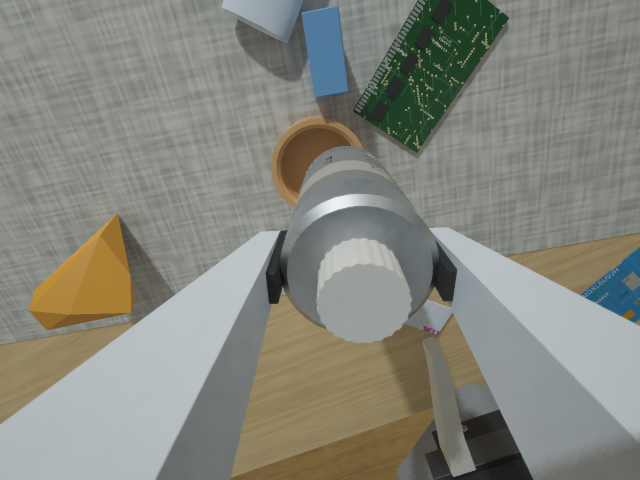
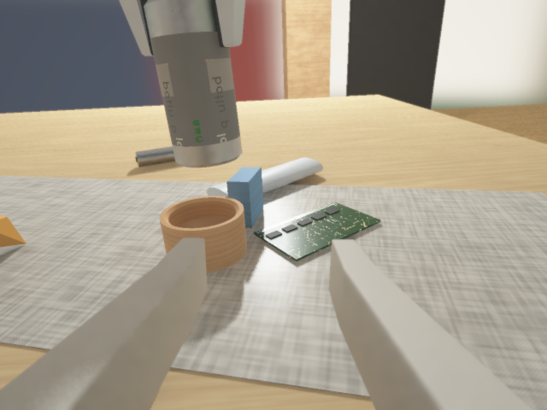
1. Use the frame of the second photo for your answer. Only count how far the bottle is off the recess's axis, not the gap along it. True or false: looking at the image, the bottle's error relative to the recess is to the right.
True
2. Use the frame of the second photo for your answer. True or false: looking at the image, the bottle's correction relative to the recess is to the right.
False
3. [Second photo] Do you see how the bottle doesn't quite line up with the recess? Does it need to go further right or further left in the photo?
It needs to go further left.
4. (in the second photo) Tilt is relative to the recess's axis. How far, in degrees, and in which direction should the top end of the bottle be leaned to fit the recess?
2° to the right
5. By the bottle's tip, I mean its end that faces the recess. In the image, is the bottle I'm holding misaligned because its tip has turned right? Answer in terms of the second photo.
Yes
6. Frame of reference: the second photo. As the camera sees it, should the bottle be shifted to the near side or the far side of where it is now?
the far side
